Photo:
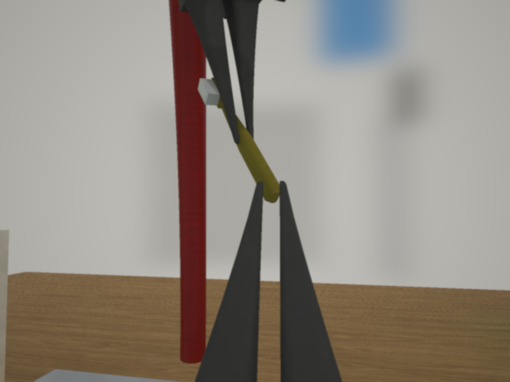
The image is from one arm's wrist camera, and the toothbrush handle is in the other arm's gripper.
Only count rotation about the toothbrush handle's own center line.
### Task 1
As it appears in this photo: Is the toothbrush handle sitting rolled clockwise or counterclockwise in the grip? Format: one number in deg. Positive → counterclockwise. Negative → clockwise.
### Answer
+1
